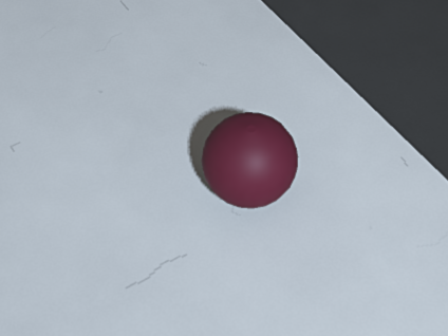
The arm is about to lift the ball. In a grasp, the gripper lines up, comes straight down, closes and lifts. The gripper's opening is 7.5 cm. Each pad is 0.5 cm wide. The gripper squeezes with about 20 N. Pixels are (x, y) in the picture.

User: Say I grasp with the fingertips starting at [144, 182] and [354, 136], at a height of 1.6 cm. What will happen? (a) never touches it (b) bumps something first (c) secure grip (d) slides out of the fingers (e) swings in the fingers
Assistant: c
